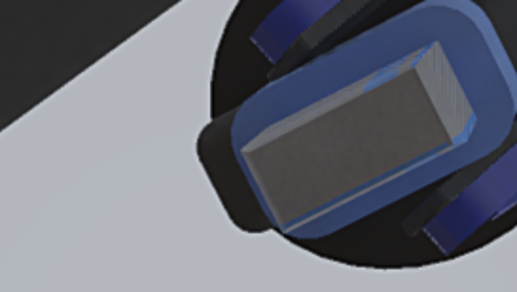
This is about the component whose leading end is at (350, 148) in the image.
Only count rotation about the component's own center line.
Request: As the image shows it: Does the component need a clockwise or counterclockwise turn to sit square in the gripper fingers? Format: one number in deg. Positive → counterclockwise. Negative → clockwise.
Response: 16
